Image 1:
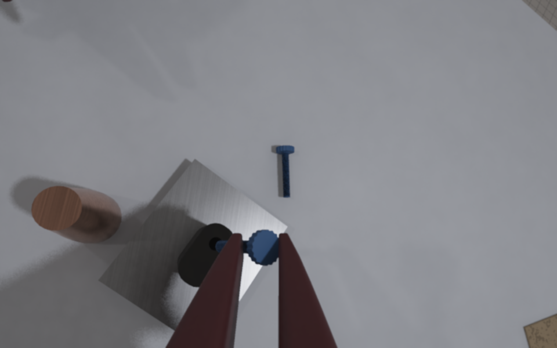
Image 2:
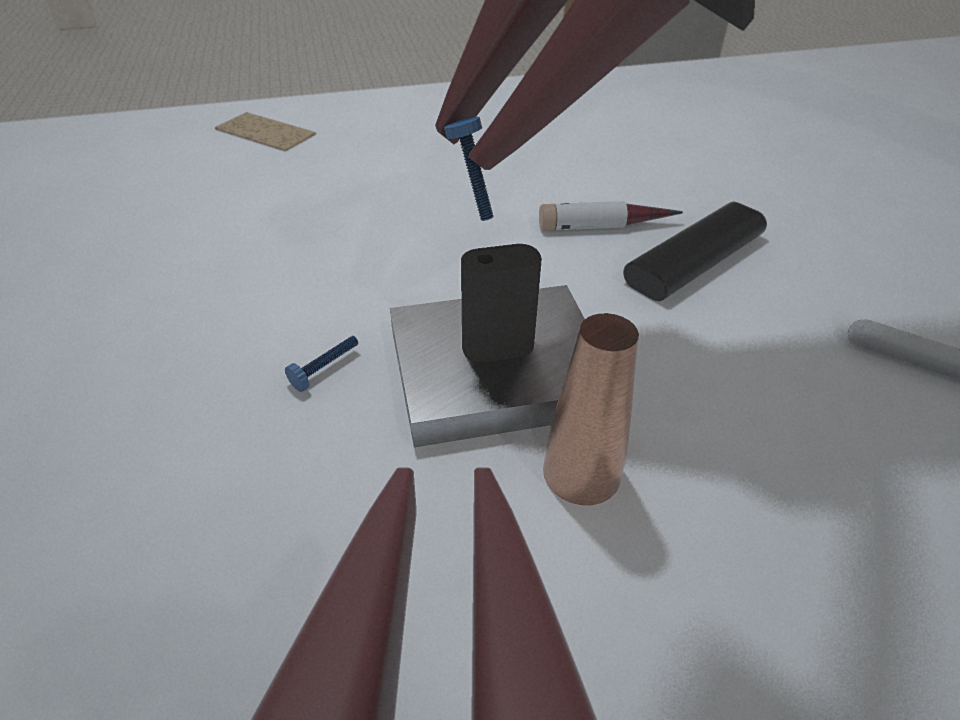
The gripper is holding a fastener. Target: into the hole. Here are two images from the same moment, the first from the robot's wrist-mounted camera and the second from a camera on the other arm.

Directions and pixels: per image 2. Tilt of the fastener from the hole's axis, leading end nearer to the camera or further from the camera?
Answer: Nearer

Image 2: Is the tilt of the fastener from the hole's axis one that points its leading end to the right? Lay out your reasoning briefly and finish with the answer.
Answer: Leading end at (487, 218)
30 mm back along its center line: (468, 146)
If it were straight, that would be at (488, 149)
The difference has a component of 20.6 px to the left
At about 2.57 px/mm, that's 20.6 / 2.57 = 8.0 mm
Its tail end leans asin(8.0 / 30) = 15° that way, so its leading end points to the right
Final answer: Yes
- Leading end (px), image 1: (220, 246)
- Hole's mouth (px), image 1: (215, 243)
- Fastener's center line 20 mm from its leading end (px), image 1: (242, 246)
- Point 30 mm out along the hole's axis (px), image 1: (223, 244)
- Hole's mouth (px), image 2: (485, 259)
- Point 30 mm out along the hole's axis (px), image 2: (486, 197)
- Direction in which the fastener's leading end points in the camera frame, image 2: [0.26, 0.84, 0.47]
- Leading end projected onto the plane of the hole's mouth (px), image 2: (486, 257)
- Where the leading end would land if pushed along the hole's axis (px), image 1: (216, 245)
